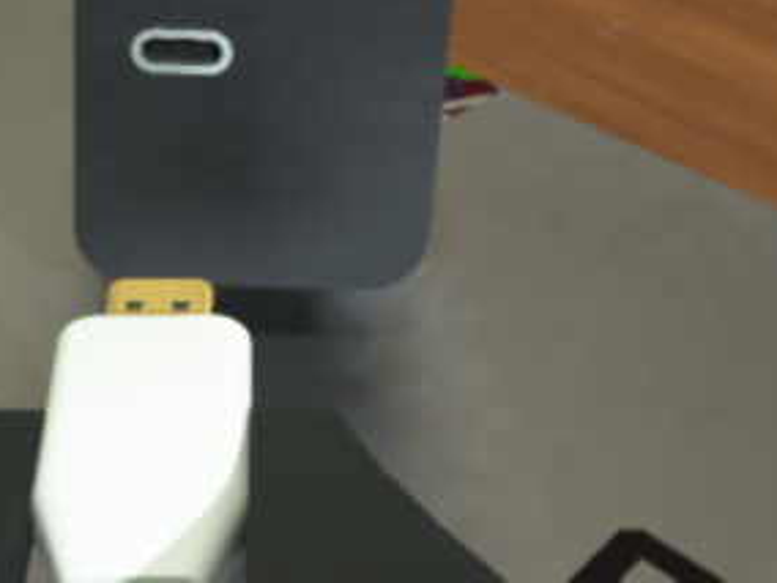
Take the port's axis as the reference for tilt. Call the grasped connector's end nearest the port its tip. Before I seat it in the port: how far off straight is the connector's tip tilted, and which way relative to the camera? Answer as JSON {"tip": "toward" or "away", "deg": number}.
{"tip": "toward", "deg": 6}
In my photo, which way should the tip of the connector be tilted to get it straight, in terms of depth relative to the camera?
Away from the camera
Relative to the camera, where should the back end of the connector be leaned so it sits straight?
Toward the camera
